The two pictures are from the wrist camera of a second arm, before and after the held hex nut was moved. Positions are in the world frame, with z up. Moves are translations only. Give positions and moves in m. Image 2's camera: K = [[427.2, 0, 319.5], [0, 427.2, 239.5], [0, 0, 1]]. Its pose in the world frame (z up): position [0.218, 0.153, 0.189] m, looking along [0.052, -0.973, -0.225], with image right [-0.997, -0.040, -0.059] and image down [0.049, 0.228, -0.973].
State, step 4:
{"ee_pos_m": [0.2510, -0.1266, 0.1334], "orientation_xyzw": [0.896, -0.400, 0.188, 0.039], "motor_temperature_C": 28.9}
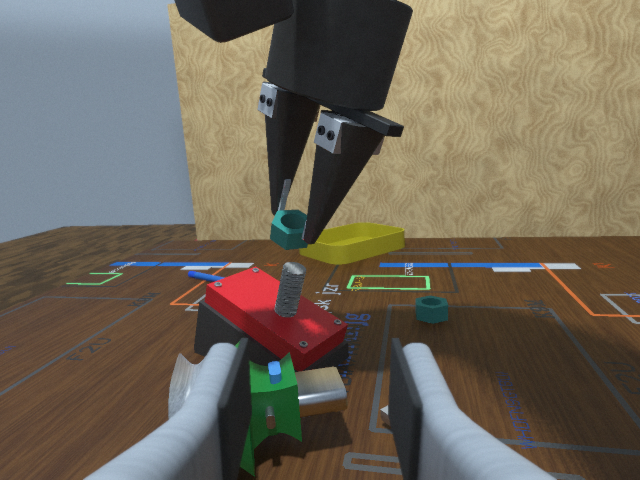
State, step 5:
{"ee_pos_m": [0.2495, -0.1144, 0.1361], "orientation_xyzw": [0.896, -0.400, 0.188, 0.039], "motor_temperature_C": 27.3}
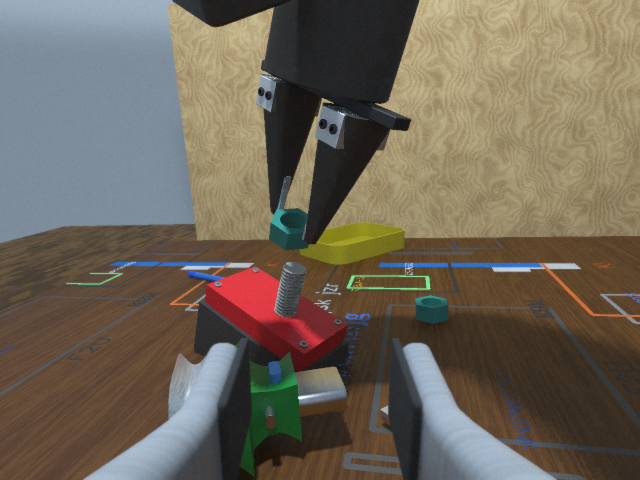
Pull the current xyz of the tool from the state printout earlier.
[0.2495, -0.1144, 0.1361]
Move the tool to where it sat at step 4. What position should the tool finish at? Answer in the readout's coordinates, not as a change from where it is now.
[0.2510, -0.1266, 0.1334]
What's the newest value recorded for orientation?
[0.896, -0.400, 0.188, 0.039]
